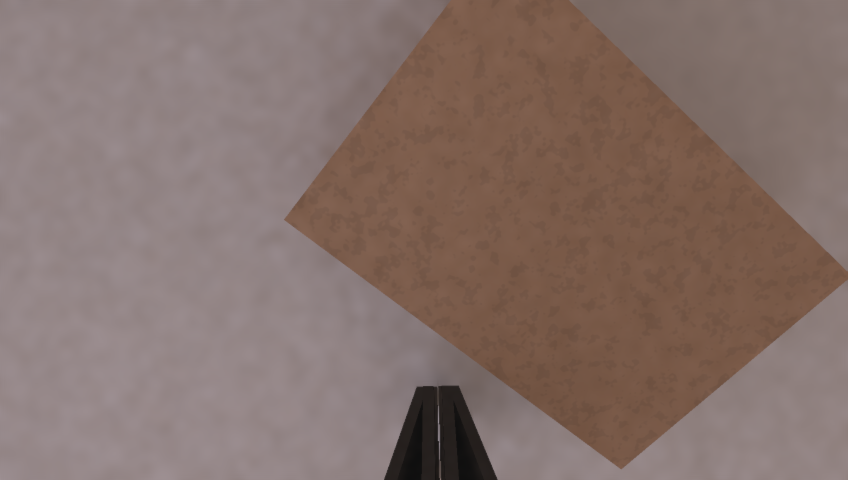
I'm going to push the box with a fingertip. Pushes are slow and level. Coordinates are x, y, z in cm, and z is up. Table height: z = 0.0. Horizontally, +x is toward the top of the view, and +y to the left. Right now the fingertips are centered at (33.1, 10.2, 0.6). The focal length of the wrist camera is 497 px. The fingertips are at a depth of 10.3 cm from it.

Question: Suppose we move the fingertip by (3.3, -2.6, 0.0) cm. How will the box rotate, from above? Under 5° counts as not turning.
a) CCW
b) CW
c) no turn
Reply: a

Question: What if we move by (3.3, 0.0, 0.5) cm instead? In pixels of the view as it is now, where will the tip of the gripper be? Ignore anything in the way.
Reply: (440, 279)

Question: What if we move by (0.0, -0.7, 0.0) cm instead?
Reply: (472, 418)
